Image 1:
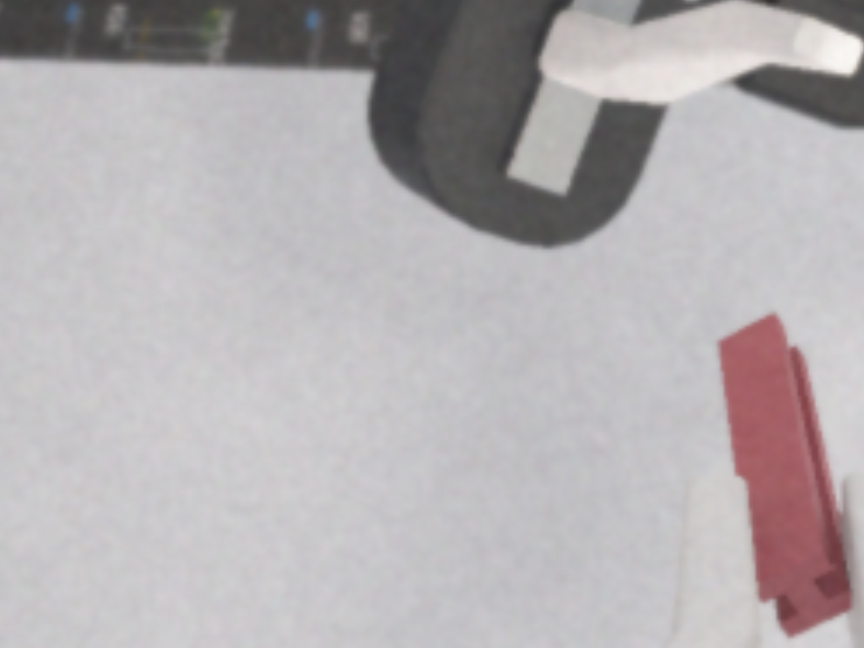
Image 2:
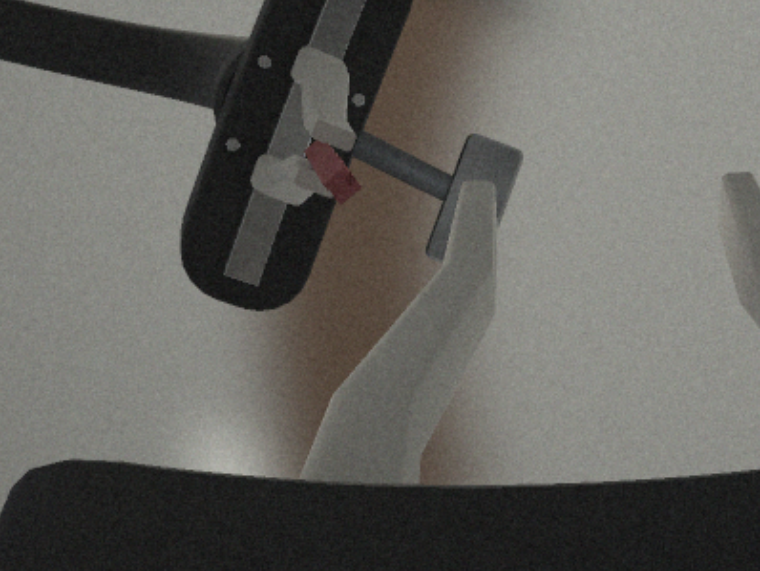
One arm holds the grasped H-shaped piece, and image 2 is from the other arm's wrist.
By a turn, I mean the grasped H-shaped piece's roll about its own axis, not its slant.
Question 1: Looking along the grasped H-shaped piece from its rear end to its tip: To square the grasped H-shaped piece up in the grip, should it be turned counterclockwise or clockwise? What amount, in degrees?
clockwise, 29°
